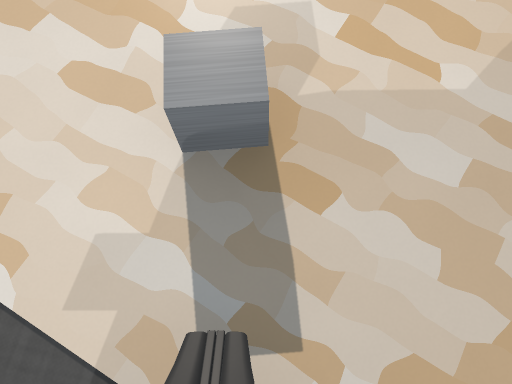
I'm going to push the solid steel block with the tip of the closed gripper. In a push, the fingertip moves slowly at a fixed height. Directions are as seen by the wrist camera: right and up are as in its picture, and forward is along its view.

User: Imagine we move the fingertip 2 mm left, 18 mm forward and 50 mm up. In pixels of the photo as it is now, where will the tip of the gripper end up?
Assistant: (217, 118)

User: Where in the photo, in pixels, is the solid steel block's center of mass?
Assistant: (219, 93)

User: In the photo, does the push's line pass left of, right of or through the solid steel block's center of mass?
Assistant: Through it

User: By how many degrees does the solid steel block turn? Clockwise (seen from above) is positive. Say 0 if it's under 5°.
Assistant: 0
